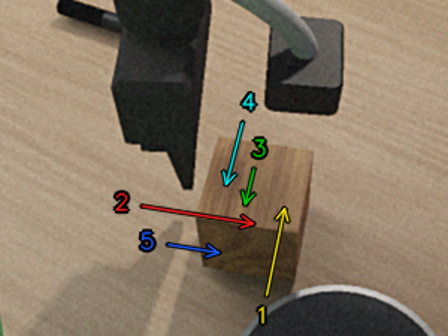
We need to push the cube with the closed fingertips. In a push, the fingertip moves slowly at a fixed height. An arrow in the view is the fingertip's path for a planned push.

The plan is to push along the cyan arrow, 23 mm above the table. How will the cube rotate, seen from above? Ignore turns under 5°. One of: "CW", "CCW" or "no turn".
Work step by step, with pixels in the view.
The push goes from [242, 122] to [226, 184].
In the view, it goes mostly down.
The center of mass is at [256, 209]. Projected to the push's height, it's at [257, 216].
The push's line passes left of the center of mass.
Pushing down, left of the center of mass, turns it counterclockwise.
Answer: CCW
